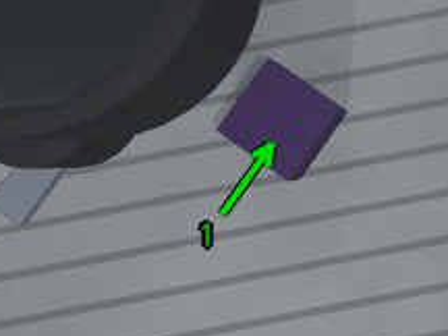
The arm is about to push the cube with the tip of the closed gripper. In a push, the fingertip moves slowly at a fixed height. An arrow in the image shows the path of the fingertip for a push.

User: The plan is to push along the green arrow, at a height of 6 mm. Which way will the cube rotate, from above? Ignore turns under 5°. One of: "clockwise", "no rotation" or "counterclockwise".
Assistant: no rotation
